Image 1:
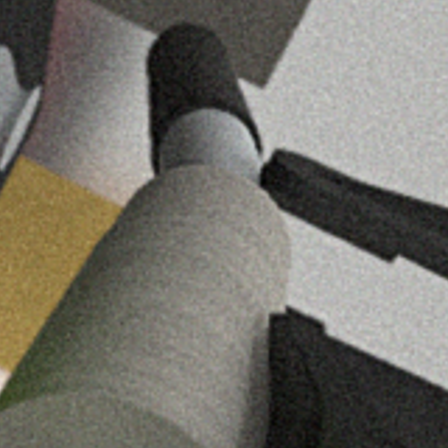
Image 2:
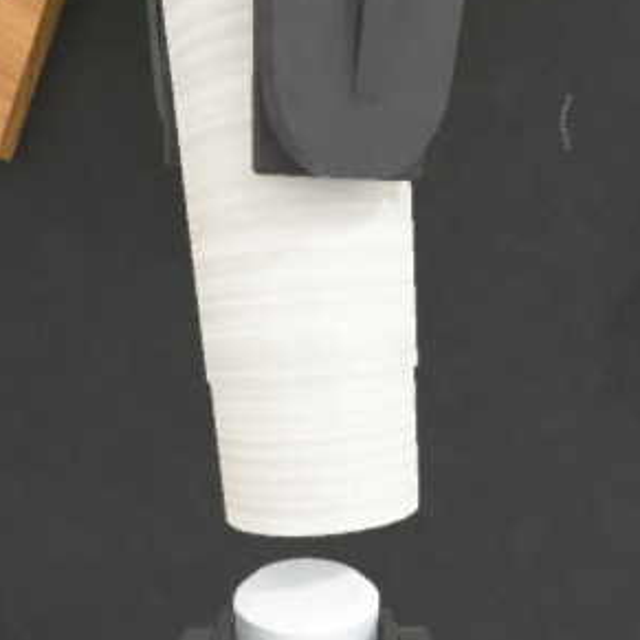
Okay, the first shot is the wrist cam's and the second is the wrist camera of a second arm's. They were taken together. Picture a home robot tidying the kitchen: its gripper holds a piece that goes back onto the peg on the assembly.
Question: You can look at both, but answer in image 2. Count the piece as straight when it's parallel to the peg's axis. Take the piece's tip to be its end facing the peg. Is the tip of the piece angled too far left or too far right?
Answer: Too far right
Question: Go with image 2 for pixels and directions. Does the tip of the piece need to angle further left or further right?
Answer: Further left
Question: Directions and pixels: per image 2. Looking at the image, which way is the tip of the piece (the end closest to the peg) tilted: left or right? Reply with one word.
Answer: right
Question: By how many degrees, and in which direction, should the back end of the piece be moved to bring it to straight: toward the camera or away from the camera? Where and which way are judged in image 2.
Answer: 10.2°, toward the camera
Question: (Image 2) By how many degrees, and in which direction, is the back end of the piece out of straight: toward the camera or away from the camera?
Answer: 10.2°, away from the camera
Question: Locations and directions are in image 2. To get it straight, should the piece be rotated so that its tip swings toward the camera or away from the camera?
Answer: Away from the camera
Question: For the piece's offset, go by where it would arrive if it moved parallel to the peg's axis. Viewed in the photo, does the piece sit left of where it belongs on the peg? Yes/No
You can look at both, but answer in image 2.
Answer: No
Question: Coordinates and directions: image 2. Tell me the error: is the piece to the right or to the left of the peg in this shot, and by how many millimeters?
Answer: To the right, 2.4 millimeters
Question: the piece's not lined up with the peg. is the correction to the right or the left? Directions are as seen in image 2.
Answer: to the left
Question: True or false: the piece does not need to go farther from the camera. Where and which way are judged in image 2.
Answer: True
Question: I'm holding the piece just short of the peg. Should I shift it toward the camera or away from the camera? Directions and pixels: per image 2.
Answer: I should shift it toward the camera.
